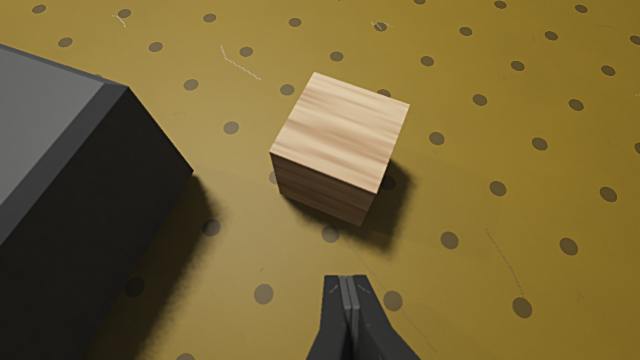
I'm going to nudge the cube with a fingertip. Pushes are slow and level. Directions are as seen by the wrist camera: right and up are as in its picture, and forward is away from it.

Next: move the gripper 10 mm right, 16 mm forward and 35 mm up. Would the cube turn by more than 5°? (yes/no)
yes
